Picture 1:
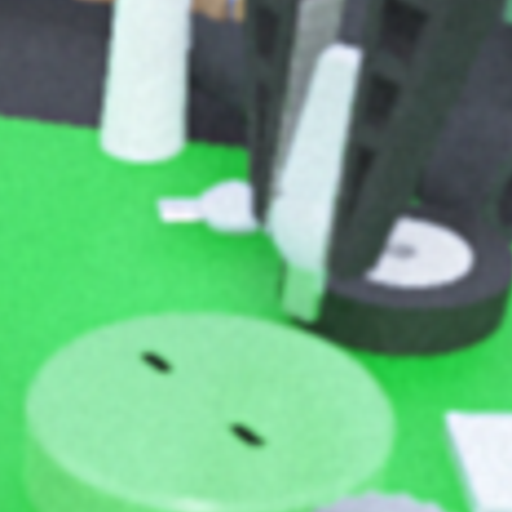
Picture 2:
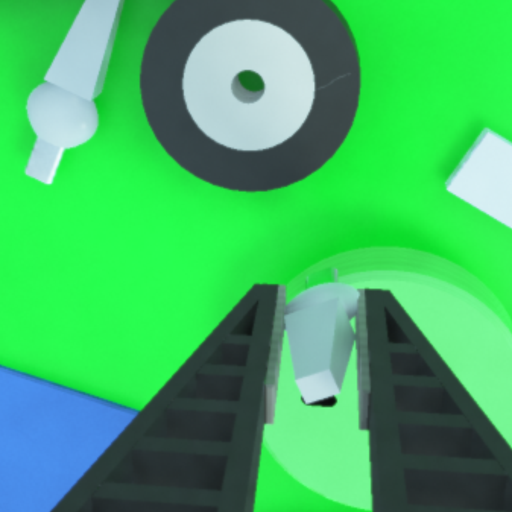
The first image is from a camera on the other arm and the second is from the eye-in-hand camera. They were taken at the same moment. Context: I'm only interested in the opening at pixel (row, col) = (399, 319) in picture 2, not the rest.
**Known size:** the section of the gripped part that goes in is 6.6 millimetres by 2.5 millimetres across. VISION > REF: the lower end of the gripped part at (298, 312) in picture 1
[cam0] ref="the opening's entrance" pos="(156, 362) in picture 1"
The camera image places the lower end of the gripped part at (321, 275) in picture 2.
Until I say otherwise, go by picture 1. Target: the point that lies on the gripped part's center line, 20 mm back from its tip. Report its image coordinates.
(319, 198)

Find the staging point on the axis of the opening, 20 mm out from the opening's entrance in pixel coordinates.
(167, 245)

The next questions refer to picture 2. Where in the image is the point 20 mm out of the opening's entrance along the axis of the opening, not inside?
(313, 455)

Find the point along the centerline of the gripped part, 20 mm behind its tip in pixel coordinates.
(320, 321)

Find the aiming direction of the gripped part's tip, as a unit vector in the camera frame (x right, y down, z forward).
[0.14, -0.37, 0.92]

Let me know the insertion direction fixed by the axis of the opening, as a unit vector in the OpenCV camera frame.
[0.17, -0.37, 0.92]

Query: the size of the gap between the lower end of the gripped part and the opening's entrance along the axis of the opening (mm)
1

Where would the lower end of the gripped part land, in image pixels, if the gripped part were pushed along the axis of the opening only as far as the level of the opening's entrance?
(322, 273)

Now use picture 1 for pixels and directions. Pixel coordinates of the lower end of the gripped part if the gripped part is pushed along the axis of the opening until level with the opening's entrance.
(297, 318)

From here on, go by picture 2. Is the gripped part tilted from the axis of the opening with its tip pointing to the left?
Yes

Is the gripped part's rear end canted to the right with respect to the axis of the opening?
Yes

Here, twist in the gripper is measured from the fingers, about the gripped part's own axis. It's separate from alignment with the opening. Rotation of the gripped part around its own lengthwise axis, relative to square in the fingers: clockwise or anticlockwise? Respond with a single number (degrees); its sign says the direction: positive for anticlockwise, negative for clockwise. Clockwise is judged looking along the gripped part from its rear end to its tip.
24

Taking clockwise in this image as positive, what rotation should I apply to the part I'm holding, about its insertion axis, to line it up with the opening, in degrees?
+24°

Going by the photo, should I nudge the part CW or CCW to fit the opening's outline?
Nudge it 24° CW.

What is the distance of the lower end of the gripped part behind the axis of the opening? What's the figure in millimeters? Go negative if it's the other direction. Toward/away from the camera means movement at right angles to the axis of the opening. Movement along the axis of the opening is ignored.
-29

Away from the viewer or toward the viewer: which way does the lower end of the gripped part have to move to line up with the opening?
Away

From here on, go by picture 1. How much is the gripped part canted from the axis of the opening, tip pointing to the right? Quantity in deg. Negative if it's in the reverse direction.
-1

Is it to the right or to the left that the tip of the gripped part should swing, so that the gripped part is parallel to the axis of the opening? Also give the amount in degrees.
1° right

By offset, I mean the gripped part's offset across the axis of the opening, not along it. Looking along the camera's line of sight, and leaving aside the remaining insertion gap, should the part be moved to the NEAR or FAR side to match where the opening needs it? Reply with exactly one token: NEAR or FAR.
NEAR

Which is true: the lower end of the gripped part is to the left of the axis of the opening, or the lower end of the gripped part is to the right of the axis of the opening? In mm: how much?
22 mm right
